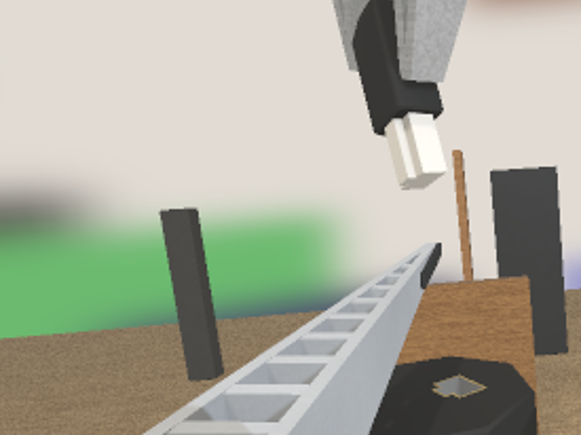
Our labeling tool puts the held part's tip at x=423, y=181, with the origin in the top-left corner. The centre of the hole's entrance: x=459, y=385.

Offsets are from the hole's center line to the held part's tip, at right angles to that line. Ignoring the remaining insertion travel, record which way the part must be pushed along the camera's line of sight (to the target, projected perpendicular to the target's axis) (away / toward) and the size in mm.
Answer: Away, 2.3 mm
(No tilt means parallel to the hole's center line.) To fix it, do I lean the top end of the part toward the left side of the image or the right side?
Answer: Right side
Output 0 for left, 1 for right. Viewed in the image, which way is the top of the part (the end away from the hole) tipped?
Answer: 0
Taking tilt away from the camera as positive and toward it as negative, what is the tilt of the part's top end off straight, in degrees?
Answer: +16°
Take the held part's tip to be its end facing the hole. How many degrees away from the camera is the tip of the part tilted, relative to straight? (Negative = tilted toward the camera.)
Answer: -16°
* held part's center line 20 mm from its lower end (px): x=404, y=104
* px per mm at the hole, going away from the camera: 1.4
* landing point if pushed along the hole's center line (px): x=444, y=391
